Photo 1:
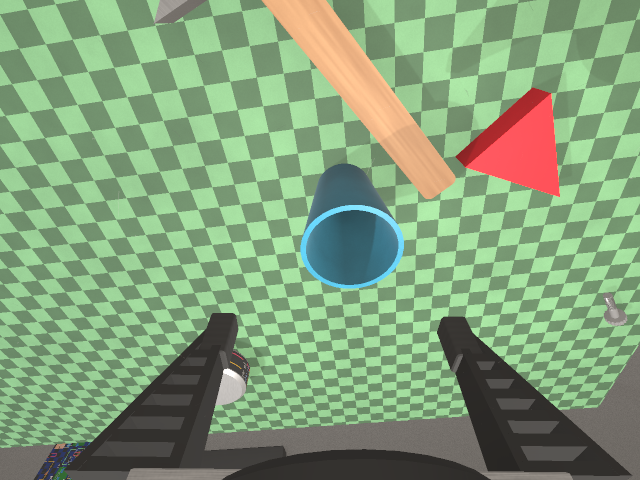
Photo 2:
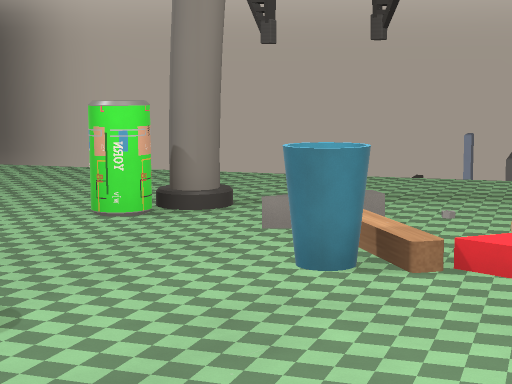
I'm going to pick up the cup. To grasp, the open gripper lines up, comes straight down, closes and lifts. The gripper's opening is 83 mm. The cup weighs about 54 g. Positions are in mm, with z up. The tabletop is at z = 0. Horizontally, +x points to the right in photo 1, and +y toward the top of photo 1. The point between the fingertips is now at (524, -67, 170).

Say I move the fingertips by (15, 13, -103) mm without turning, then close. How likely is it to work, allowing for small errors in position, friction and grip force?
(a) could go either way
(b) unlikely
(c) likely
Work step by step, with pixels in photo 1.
Open fingertips: (290, 185) and (417, 188)
Their height above the table: 66 mm
Way in: clear.
The fingers overlap it by 25 mm from their tips.
They meet a corner or a slope.
That's too steep for friction to hold.
Answer: b

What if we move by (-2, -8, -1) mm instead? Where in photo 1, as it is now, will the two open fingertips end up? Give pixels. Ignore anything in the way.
(236, 331) and (430, 334)
